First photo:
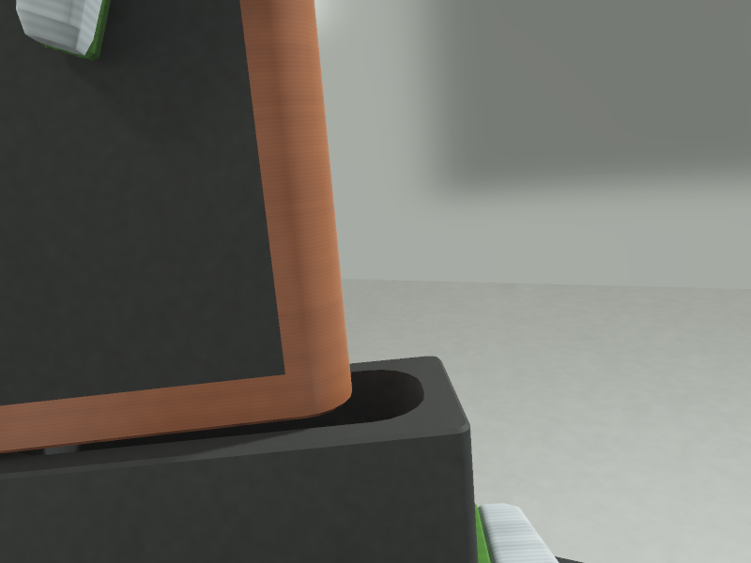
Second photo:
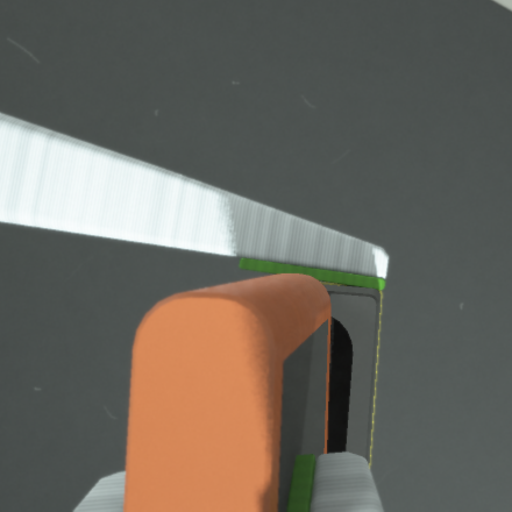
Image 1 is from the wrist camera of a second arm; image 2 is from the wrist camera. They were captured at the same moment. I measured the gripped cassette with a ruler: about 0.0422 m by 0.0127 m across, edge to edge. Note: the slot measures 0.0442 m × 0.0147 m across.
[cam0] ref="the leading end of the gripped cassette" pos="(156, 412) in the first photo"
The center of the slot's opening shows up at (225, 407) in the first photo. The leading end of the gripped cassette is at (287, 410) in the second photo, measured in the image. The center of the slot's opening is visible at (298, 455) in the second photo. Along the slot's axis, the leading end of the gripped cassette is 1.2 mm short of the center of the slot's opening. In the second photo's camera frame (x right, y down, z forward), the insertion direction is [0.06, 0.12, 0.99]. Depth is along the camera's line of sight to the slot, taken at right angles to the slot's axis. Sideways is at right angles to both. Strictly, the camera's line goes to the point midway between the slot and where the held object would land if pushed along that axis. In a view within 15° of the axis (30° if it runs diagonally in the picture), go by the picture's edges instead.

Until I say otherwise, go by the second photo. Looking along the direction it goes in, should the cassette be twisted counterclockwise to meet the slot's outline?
No.

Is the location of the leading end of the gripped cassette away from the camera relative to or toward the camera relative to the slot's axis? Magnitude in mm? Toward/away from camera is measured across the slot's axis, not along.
toward, 5 mm

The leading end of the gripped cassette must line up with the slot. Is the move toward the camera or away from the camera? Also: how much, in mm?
away, 5 mm

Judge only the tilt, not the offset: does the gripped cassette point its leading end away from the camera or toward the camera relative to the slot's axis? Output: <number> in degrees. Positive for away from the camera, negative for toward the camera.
0

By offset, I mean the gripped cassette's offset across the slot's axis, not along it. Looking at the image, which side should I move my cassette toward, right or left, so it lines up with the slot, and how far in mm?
Right, 5 mm

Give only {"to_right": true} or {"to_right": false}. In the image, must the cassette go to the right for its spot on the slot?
{"to_right": true}
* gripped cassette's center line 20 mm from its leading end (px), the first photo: (124, 227)
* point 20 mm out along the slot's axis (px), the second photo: (278, 497)
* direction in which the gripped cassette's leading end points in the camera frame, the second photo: [0.07, 0.12, 0.99]
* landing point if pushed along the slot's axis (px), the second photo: (288, 408)
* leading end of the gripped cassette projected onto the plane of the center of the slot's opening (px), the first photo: (158, 422)
